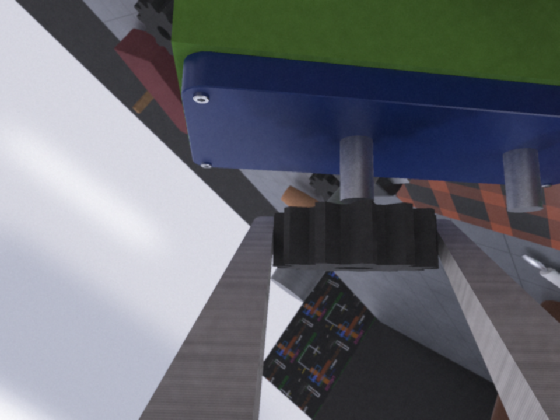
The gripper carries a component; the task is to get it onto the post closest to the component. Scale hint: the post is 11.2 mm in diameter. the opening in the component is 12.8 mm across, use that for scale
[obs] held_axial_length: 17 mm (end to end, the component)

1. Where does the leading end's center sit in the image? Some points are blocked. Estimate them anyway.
(352, 216)
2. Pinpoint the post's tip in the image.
(357, 201)
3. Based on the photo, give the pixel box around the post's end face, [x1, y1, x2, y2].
[340, 197, 374, 204]
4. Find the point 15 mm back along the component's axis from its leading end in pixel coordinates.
(353, 261)
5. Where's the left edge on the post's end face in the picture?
(340, 201)
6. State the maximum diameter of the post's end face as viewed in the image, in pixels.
34 px
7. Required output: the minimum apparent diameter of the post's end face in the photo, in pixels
7 px
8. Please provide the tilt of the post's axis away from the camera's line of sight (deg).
78°
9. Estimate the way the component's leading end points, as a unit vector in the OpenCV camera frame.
[0.02, -0.98, 0.18]
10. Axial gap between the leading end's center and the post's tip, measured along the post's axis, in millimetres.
5.5 mm
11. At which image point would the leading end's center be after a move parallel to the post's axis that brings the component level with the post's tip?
(352, 200)
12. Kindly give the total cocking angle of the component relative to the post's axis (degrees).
0°
